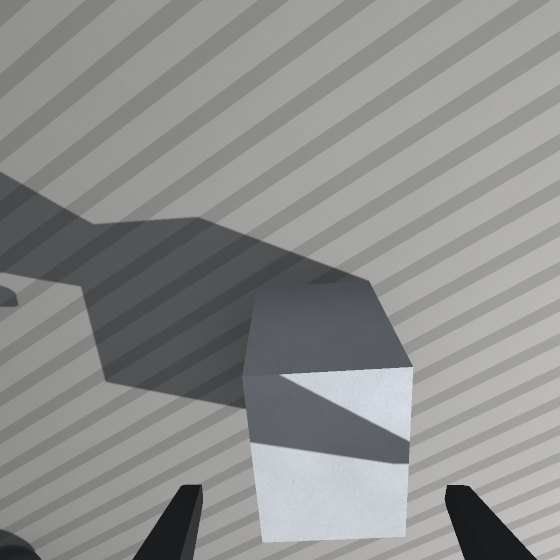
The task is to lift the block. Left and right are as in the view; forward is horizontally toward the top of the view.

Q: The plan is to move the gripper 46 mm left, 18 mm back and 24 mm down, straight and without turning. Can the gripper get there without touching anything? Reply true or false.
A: false
